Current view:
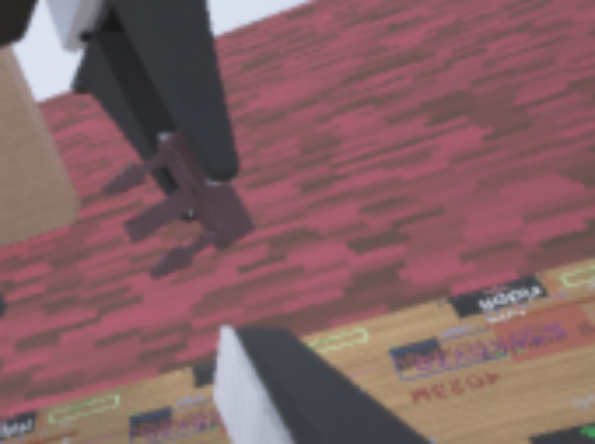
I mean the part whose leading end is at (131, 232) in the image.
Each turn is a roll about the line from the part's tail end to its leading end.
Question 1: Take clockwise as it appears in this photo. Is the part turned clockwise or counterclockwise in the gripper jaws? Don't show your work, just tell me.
Clockwise
